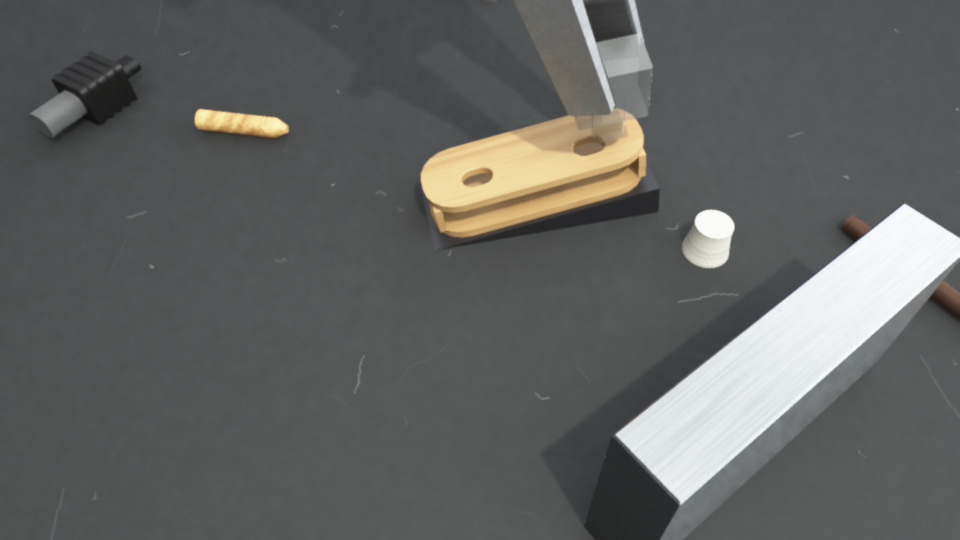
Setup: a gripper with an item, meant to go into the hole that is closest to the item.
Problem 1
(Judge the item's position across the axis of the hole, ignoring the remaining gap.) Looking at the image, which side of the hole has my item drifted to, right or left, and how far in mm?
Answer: Right, 7.8 mm
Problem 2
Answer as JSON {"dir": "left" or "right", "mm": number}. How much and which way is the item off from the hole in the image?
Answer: {"dir": "right", "mm": 7.8}
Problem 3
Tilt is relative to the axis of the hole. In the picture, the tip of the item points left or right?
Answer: left
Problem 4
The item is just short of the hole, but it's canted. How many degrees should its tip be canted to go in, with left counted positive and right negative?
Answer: -2°
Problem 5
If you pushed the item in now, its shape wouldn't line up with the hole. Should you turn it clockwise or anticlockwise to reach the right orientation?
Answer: Turn it anticlockwise.
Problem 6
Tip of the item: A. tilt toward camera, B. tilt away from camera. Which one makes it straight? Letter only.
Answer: A
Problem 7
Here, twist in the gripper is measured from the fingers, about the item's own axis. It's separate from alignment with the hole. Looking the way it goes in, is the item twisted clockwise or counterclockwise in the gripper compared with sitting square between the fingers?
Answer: It's twisted counterclockwise in the gripper.
